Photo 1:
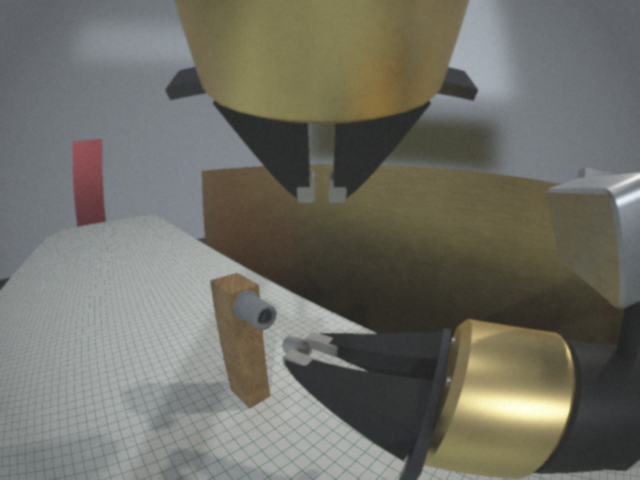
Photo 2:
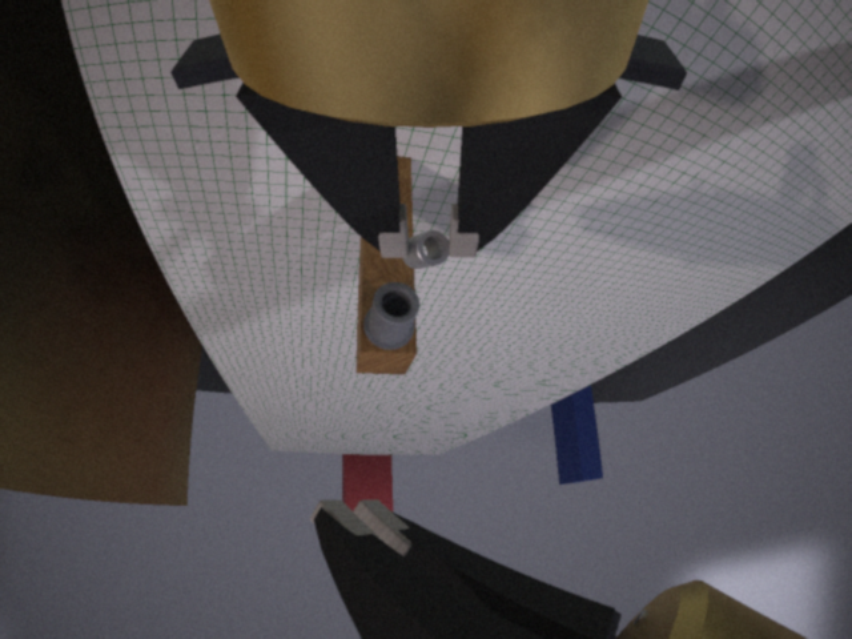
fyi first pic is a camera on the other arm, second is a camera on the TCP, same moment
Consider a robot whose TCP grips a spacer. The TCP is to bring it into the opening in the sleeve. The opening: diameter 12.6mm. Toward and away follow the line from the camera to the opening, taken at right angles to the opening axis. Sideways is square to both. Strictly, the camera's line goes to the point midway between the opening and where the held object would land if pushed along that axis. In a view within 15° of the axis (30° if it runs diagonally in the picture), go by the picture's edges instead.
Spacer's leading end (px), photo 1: [290, 345]
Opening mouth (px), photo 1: [266, 317]
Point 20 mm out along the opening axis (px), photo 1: [285, 329]
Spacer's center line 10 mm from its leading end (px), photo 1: [298, 347]
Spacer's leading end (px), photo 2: [417, 252]
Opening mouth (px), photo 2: [396, 302]
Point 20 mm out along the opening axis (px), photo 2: [404, 278]
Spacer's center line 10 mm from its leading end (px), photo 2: [427, 249]
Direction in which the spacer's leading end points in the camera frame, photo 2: [-0.37, -0.04, 0.93]
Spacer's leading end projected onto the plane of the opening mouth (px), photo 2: [404, 289]
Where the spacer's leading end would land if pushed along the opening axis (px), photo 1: [263, 327]

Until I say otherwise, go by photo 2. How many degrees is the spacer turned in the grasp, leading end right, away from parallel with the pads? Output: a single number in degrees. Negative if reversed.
-22.2

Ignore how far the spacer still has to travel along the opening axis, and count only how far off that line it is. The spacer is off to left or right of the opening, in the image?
Right

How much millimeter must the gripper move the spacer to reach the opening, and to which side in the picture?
1.1 mm to the left

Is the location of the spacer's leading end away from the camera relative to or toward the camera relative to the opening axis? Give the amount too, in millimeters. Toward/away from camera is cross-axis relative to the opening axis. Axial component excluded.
7.1 mm away

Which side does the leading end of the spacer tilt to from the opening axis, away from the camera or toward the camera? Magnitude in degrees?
22.4° away

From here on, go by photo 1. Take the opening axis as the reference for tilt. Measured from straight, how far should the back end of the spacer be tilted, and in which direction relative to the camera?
26.5°, away from the camera

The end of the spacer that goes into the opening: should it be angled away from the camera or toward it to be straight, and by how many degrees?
Toward the camera, 26.5°
